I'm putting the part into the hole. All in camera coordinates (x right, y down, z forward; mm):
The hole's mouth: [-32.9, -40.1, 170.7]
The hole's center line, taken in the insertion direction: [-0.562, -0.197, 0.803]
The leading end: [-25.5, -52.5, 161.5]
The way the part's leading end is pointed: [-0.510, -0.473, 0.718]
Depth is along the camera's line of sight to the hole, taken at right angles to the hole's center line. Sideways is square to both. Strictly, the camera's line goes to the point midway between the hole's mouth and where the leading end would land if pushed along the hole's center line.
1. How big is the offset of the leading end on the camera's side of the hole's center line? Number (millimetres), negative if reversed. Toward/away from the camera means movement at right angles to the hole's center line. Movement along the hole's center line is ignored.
-3.8

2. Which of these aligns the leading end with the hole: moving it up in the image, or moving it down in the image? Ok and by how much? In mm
down, 14.0 mm

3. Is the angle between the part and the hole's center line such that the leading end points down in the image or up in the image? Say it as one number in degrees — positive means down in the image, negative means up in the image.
-16.5
